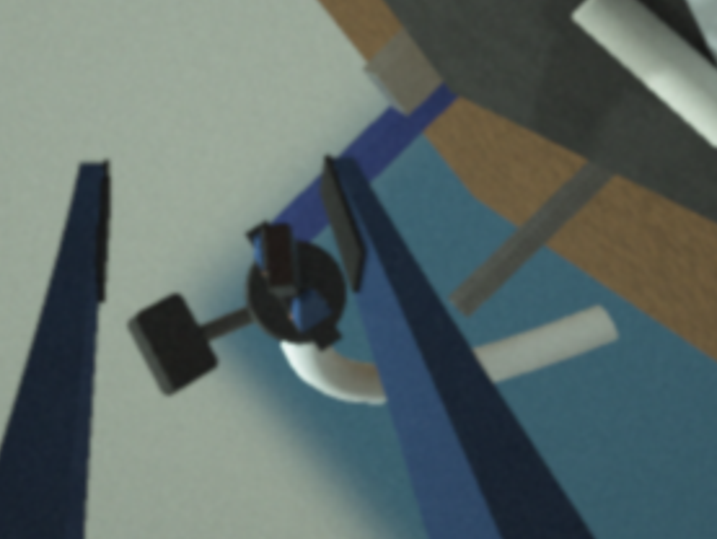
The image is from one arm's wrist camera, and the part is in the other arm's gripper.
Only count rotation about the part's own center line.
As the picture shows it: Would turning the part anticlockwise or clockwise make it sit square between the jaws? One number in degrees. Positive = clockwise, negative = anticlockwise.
-28
